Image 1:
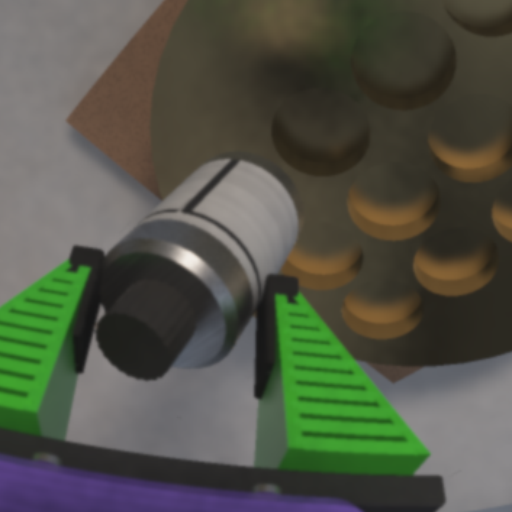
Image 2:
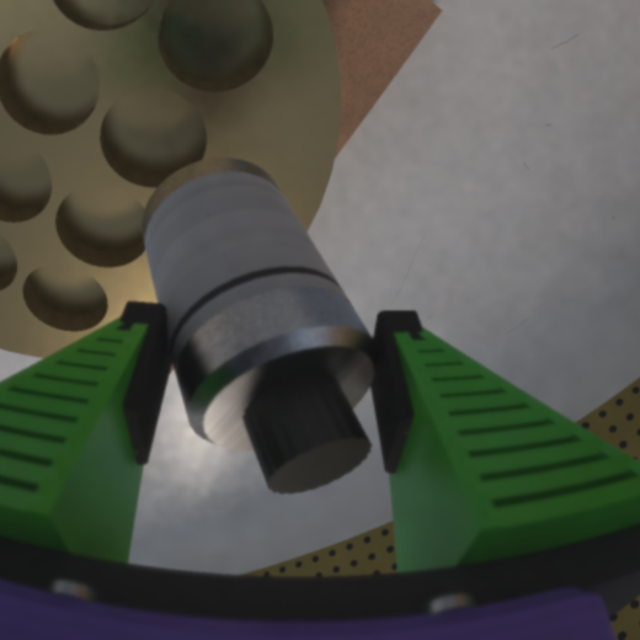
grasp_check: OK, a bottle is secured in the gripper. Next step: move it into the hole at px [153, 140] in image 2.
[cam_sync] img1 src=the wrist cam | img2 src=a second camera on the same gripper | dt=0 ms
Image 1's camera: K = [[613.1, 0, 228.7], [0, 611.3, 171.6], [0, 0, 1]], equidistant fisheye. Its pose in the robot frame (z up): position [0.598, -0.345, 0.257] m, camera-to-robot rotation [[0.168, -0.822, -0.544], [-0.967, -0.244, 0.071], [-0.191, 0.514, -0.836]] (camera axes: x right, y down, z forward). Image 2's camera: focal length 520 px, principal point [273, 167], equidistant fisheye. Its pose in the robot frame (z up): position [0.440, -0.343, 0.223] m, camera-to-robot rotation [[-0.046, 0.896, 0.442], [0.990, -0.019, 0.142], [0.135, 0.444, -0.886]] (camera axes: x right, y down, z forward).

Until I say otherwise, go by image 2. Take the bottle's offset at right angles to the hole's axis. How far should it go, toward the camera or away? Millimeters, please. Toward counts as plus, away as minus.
-3 mm

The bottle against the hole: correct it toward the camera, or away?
away

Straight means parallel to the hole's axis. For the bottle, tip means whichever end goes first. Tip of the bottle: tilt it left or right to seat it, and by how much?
Right by 12°

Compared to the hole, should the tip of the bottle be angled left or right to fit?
Right.

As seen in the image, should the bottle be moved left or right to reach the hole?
Left

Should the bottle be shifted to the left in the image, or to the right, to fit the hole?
It should be shifted to the left.

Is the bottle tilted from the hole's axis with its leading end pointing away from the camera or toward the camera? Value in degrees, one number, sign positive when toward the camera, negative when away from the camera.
4

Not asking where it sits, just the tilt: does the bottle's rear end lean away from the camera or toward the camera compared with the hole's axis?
Away
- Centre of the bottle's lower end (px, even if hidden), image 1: [247, 204]
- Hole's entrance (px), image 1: [320, 133]
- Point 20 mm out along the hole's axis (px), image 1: [316, 164]
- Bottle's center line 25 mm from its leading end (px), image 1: [211, 250]
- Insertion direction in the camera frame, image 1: [0.19, -0.51, 0.84]
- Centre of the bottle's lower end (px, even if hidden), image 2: [211, 215]
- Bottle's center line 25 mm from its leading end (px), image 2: [242, 291]
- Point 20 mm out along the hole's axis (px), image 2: [147, 169]
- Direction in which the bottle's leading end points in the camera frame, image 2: [-0.33, -0.51, 0.80]
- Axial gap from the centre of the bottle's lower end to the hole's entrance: 47 mm
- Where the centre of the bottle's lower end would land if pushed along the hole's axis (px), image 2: [207, 134]
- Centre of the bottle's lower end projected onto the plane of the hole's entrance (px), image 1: [271, 125]

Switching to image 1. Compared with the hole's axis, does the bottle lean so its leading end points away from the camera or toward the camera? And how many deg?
6° away
